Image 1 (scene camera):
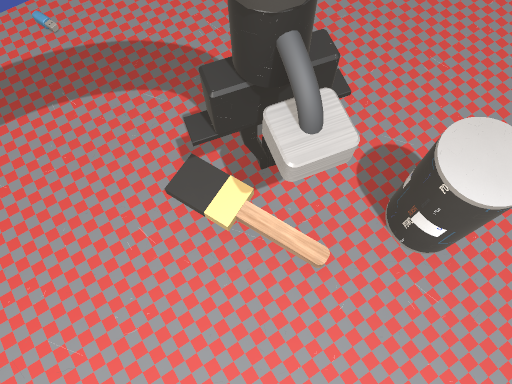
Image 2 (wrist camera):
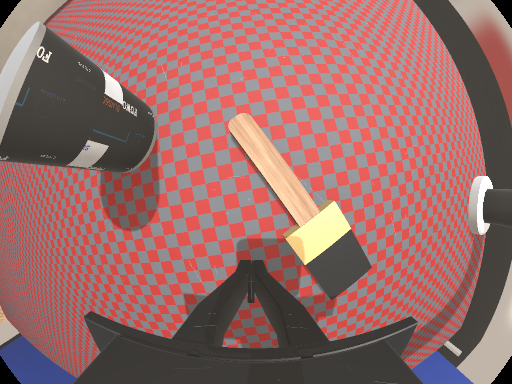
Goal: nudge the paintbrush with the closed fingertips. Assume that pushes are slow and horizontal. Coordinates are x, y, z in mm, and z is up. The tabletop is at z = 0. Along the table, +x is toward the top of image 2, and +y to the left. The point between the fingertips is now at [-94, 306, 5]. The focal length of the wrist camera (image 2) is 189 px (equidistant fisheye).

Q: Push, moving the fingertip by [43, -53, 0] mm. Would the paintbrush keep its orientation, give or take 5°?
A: Yes.

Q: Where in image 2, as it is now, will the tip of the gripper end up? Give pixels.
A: [322, 213]

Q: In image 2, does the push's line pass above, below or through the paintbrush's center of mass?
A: Through it

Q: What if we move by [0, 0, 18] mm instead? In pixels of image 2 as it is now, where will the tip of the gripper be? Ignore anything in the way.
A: [251, 280]

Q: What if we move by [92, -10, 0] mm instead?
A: [265, 144]

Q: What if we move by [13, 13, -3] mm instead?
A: [234, 252]
